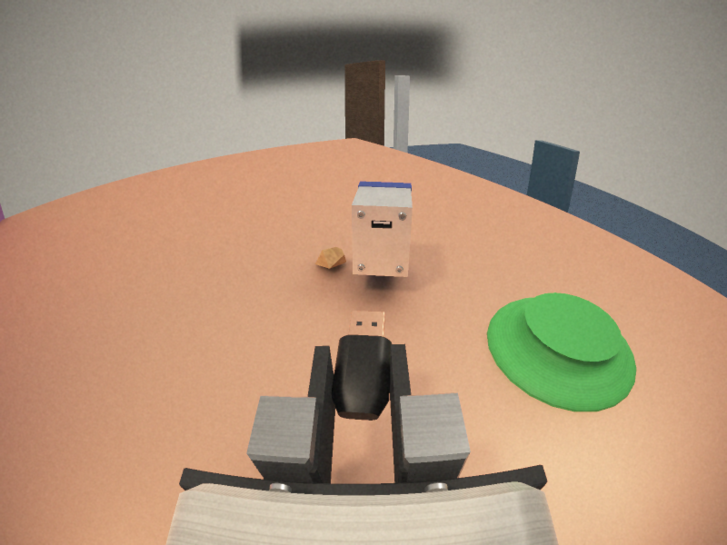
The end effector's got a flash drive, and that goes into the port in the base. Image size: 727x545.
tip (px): [368, 314]
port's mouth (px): [381, 224]
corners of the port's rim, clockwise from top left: [371, 220], [392, 221], [391, 228], [371, 227]
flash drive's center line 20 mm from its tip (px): [363, 363]
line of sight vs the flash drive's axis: 55 degrees
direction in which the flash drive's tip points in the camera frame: [0.08, -0.73, 0.68]
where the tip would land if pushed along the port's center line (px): [381, 221]
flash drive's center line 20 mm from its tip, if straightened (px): [362, 352]
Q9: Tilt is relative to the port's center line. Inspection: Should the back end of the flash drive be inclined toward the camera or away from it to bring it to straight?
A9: The back end should be inclined 16° toward the camera.
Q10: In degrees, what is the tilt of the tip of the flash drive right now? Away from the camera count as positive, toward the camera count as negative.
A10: -16°
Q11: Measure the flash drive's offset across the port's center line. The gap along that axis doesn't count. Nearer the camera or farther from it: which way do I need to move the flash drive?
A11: Farther from it.
